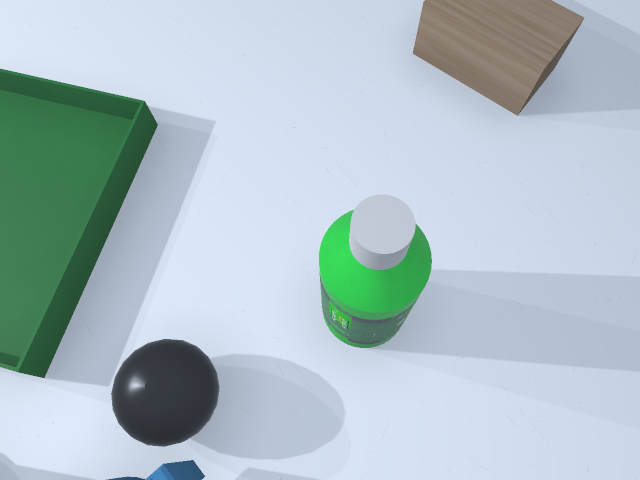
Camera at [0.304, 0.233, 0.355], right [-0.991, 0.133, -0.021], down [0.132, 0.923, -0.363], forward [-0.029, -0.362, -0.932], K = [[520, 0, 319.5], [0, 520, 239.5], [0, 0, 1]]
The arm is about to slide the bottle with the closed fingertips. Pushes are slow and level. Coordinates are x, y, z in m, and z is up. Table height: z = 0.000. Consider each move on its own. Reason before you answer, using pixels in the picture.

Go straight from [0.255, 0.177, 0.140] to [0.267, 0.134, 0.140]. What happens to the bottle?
Center of mass: [369, 281]
Path: [428, 286] to [382, 200]
The push is 0.140 m up, and the edge of the base is 0.029 m past the center of mass.
Tipping takes table friction over about 0.2, and most tables have more.
Answer: It starts to tip over.

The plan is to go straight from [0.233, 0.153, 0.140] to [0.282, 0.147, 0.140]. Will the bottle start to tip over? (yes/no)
Center of mass: [369, 281]
Path: [466, 228] to [355, 230]
The push is 0.140 m up, and the edge of the base is 0.029 m past the center of mass.
Tipping takes table friction over about 0.2, and most tables have more.
Answer: yes
